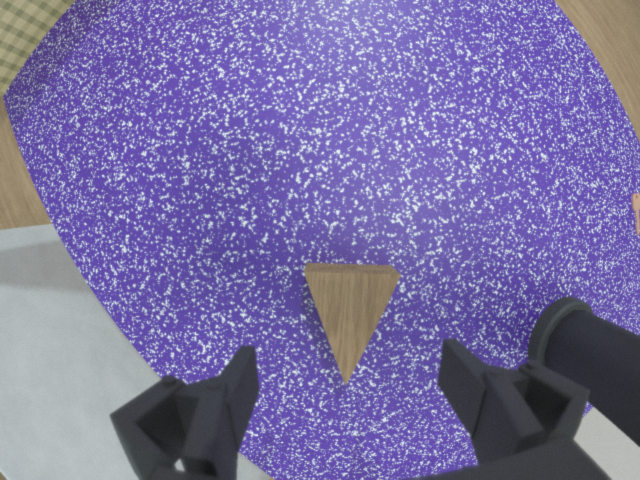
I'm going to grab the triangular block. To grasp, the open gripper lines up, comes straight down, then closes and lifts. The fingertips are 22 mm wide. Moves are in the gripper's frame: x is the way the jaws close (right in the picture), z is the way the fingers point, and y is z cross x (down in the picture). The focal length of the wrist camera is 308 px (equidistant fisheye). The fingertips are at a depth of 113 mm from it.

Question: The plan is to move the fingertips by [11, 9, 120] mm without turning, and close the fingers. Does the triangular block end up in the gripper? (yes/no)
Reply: yes

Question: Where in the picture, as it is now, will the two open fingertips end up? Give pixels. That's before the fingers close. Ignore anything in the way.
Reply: [303, 300] and [398, 298]

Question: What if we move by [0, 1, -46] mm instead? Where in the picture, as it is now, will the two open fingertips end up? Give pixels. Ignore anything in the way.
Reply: [227, 451] and [489, 435]

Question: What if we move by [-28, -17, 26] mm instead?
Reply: [208, 307] and [365, 307]

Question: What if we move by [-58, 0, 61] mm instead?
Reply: [186, 313] and [304, 316]

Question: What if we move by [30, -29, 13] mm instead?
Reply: [332, 290] and [496, 282]
